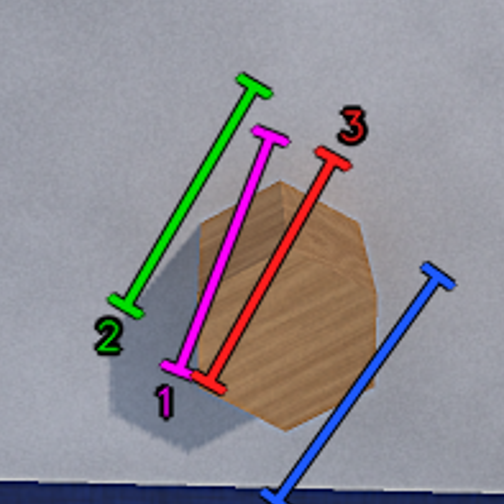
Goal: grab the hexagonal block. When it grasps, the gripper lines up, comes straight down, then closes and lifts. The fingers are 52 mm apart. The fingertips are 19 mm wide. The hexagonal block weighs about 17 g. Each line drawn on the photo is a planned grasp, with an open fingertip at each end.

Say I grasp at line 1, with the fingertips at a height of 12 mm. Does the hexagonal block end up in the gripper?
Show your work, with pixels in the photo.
Open fingertips: (179, 370) and (270, 136)
Way in: clear.
The fingers overlap it by 20 mm from their tips.
Width at the pads: 32 mm
Once gripped, the pads press on it about 5° from head-on.
Weight: about 17 g
Center of mass: (282, 300), 11 mm horizontally from the middle of where it's gripped
The pads can hold that.
Answer: Yes
